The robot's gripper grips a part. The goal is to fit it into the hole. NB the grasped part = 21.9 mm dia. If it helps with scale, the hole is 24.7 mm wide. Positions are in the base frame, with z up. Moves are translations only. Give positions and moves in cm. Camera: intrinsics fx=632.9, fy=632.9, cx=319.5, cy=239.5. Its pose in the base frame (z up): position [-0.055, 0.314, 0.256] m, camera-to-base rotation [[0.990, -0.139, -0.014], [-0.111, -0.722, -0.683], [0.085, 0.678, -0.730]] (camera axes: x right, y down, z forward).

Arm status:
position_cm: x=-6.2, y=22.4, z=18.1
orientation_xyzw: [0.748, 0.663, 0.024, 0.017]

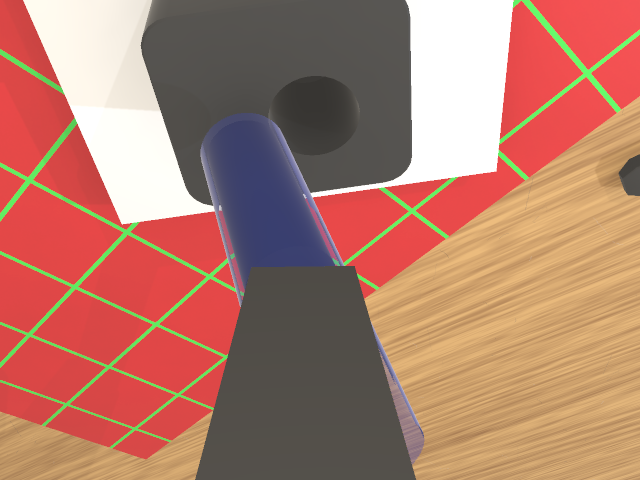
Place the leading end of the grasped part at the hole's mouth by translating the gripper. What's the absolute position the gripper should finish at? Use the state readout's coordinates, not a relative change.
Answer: x=-4.3, y=22.4, z=17.0
